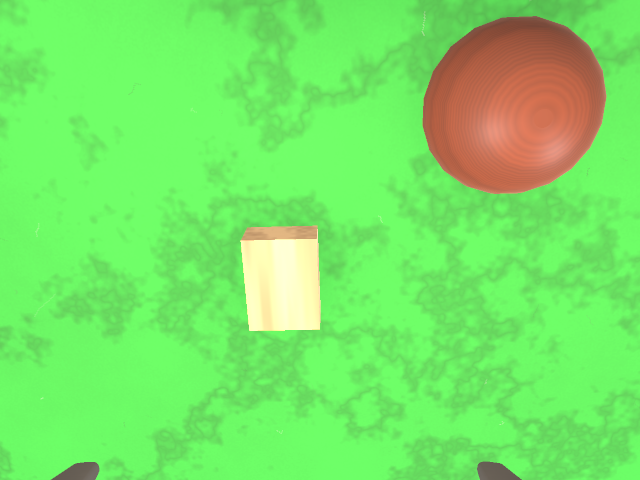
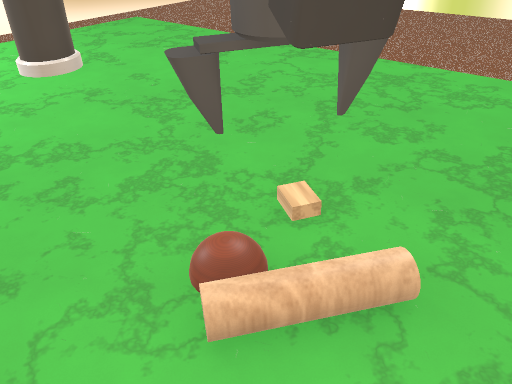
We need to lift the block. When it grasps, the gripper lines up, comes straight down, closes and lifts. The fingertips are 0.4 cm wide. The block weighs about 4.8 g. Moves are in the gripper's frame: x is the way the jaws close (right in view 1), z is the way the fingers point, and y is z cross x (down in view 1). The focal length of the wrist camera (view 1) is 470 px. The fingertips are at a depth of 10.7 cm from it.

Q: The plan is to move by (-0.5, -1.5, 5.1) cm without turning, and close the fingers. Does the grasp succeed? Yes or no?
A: Yes
